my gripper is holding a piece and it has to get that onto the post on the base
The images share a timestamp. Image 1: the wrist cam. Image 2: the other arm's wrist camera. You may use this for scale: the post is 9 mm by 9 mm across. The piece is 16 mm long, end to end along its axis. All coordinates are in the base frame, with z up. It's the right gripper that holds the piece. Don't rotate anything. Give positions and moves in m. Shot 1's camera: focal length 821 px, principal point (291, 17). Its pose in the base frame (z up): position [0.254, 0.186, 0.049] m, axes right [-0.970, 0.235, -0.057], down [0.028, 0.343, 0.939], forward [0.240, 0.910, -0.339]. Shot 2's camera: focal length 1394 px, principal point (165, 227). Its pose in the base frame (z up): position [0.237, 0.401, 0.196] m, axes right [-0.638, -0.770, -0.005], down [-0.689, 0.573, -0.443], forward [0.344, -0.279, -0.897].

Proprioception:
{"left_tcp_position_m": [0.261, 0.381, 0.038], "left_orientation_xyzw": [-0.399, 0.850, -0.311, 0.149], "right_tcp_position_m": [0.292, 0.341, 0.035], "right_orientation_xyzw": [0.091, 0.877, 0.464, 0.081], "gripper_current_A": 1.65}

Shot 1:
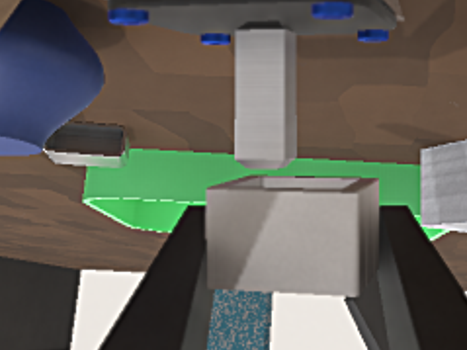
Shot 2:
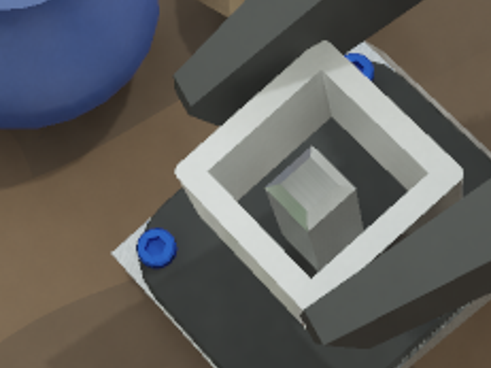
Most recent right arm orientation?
[0.091, 0.877, 0.464, 0.081]
